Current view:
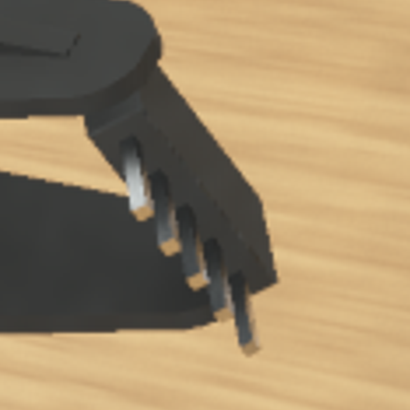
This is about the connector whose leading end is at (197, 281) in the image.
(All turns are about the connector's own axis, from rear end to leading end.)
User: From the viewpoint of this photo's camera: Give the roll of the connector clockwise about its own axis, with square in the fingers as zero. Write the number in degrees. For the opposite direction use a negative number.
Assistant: -10
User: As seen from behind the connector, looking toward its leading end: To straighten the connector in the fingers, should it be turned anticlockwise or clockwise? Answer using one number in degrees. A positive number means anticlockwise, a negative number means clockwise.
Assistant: +10
